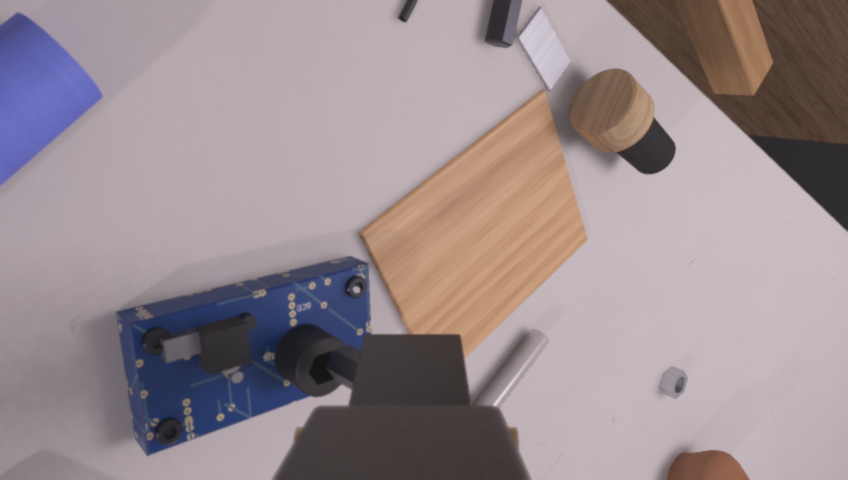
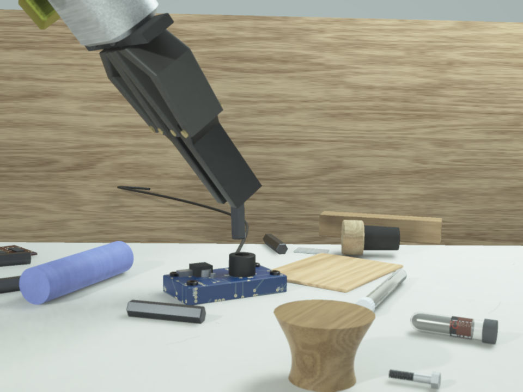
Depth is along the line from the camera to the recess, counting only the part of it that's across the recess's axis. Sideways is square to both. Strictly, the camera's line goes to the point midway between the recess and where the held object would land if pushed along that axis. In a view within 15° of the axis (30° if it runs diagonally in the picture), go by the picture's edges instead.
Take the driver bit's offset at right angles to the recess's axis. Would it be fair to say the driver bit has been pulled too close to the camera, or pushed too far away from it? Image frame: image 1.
pulled
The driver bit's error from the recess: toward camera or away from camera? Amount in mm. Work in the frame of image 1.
Toward camera, 3.4 mm.
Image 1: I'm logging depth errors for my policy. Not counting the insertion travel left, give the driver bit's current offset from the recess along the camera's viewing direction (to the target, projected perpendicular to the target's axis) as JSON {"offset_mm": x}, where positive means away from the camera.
{"offset_mm": -3.4}
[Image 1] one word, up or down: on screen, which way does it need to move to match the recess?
down
